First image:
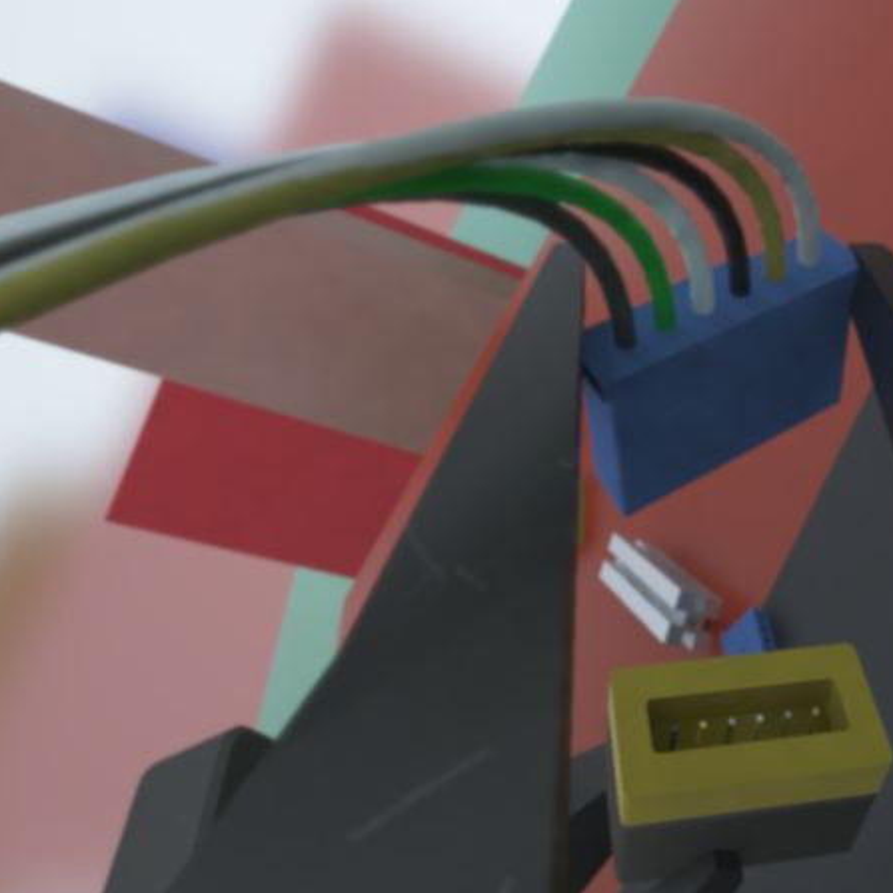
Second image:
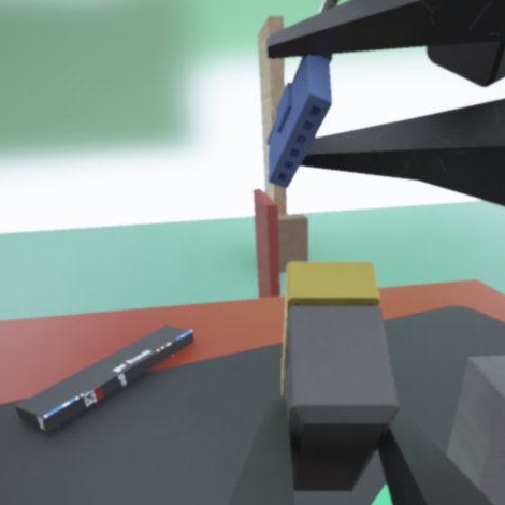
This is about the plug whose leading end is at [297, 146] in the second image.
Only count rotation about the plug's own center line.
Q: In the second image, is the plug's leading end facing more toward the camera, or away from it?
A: toward
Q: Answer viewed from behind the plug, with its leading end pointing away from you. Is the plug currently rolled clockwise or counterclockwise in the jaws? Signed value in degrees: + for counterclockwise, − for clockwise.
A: 28
